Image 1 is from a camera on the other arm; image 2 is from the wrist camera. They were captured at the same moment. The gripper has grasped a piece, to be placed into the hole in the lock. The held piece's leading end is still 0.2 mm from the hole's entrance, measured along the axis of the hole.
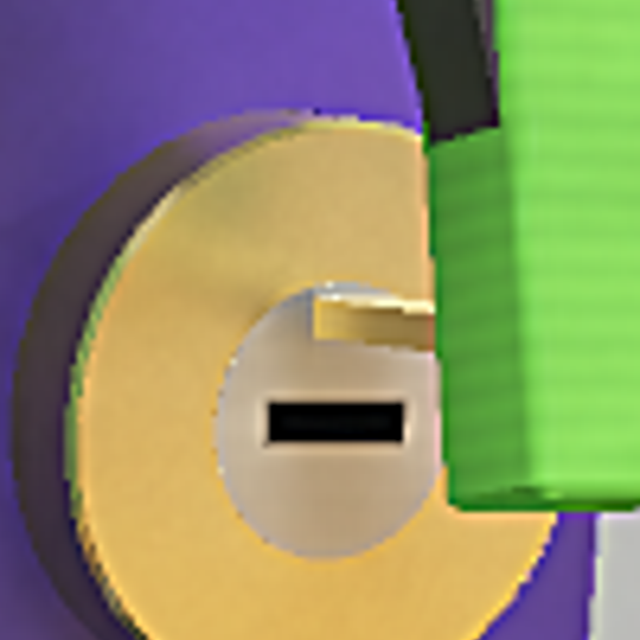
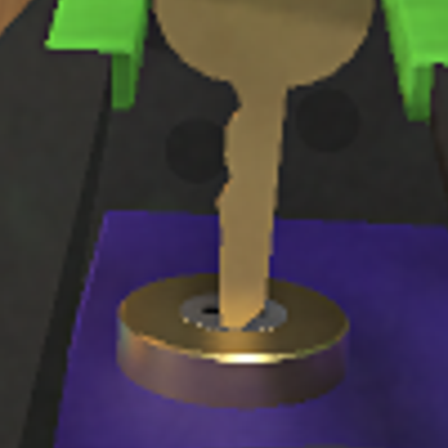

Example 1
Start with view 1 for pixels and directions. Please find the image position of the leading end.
(352, 315)
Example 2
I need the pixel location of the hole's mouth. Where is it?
(335, 421)
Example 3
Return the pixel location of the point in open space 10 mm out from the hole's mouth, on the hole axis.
(447, 448)
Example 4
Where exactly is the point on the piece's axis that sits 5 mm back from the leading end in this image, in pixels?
(404, 321)
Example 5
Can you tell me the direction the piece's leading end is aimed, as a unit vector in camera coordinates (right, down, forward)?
[-0.49, -0.07, 0.87]
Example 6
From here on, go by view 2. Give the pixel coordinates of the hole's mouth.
(234, 311)
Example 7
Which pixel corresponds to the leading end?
(231, 325)
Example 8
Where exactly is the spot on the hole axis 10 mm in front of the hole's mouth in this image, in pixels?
(238, 234)
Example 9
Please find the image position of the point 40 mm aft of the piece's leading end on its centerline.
(261, 11)
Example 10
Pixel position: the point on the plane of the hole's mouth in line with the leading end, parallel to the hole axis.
(231, 327)
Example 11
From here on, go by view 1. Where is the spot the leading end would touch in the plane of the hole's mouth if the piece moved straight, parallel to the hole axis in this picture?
(349, 314)
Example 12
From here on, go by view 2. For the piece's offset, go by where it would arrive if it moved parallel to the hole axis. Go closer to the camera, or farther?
Farther.
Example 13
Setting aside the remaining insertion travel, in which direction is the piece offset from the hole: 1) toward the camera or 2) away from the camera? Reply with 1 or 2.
1
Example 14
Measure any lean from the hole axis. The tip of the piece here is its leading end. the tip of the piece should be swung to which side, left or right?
right
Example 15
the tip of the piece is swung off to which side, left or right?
left
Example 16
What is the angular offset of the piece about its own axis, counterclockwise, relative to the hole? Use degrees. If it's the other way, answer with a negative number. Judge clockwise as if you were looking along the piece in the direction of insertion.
0
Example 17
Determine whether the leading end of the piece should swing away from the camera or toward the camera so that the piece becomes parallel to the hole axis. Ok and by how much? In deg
Toward, 3°
